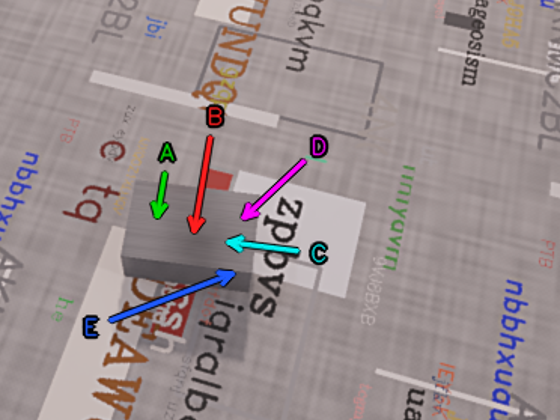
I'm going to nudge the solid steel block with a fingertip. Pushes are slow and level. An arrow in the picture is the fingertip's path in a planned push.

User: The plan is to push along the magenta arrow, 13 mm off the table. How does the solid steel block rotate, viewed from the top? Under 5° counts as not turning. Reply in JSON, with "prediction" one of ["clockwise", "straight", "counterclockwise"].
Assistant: {"prediction": "clockwise"}
